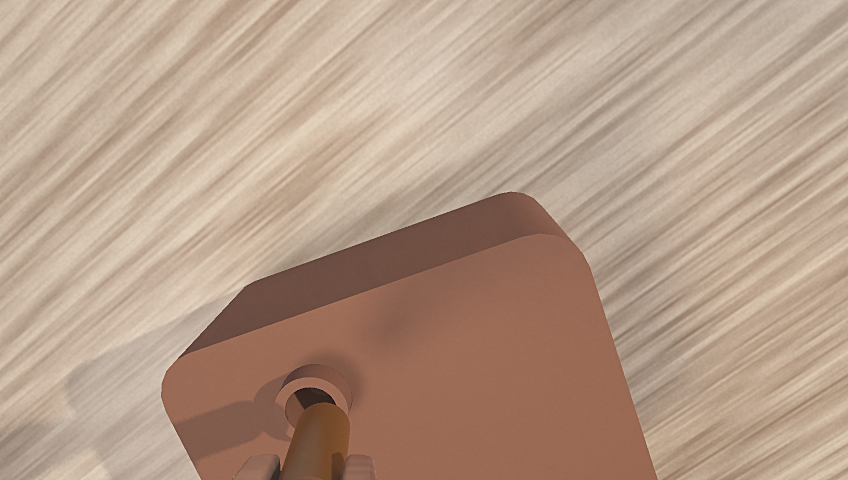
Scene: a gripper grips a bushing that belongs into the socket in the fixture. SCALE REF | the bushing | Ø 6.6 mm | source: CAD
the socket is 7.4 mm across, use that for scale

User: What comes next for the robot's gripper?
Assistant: Swing the bushing's back end 2 degrees to the left and 10 degrees further from the camera, pivoting on its tip. Shift the bushing 2.3 mm to the left and 4.2 mm further from the camera. Then slide it straight in.
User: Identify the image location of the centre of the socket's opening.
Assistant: (311,411)
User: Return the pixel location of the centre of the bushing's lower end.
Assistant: (323,428)
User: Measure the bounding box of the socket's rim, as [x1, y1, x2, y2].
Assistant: [284, 387, 337, 434]
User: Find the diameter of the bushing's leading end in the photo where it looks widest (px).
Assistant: 54
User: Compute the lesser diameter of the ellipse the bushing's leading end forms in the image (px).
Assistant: 51
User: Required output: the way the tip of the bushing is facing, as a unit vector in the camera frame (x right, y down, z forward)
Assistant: [-0.08, -0.09, 0.99]
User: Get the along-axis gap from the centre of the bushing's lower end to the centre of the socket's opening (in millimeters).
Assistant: 9.6
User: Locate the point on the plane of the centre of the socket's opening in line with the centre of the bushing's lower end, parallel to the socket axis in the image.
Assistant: (335,390)
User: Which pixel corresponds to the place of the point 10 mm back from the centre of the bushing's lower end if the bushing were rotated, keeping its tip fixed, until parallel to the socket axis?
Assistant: (307,478)
